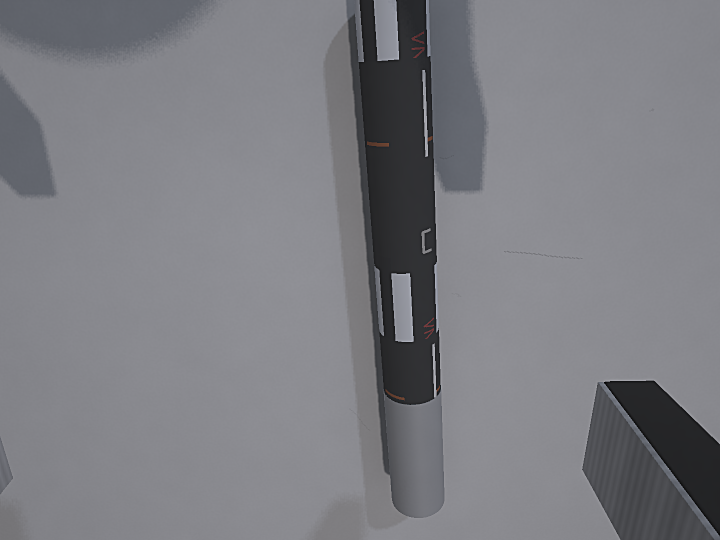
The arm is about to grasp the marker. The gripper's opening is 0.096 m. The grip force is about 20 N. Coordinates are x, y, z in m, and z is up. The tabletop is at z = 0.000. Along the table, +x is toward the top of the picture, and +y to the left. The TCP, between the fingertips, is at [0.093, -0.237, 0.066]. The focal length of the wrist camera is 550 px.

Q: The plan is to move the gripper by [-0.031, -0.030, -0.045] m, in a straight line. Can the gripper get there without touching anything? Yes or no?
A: Yes

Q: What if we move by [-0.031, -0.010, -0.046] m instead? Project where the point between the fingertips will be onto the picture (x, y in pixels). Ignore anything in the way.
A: [356, 413]

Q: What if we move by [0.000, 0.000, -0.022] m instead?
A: [306, 360]
